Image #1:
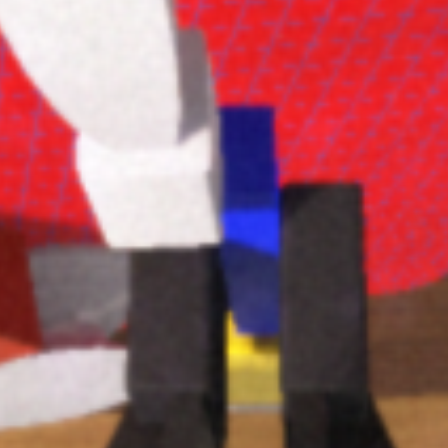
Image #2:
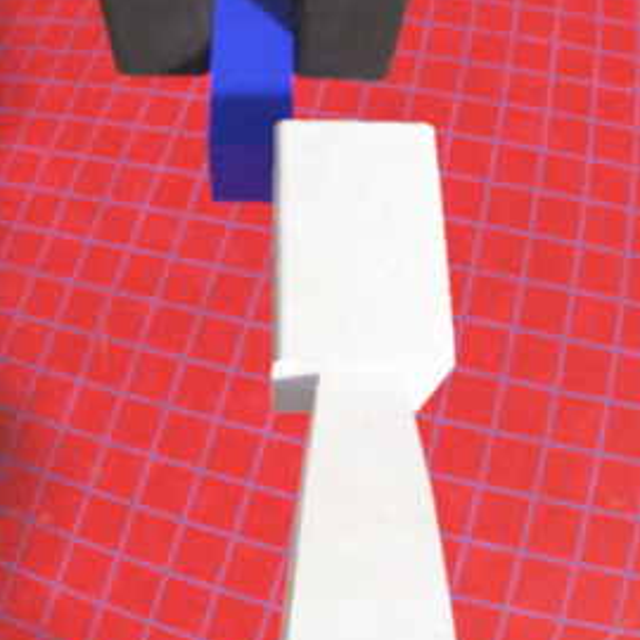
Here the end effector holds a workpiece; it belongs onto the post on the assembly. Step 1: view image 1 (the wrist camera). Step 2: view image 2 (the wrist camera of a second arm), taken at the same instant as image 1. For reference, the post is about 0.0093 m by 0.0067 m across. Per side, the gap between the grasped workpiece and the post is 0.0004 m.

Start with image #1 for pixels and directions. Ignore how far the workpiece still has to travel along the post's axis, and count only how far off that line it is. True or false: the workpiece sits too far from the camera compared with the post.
False

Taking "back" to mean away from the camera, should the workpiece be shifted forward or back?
back
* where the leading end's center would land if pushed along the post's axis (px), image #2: (345, 153)
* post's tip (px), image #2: (250, 175)
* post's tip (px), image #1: (241, 147)

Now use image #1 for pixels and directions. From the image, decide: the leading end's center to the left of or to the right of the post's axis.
left

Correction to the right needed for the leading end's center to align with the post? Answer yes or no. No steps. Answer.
yes
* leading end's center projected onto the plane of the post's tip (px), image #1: (166, 185)
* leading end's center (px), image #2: (346, 169)
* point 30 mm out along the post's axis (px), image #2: (241, 555)
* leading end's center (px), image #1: (164, 180)
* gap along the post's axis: 1 mm
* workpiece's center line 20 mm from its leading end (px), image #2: (354, 427)
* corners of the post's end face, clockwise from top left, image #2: (206, 144), (293, 146), (288, 203), (211, 202)
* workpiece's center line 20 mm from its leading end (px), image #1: (139, 87)
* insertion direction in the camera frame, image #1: [0.23, 0.30, 0.93]
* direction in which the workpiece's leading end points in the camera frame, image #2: [0.02, -0.92, 0.39]

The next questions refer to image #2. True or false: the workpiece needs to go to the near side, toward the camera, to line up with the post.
False

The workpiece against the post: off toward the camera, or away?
toward the camera
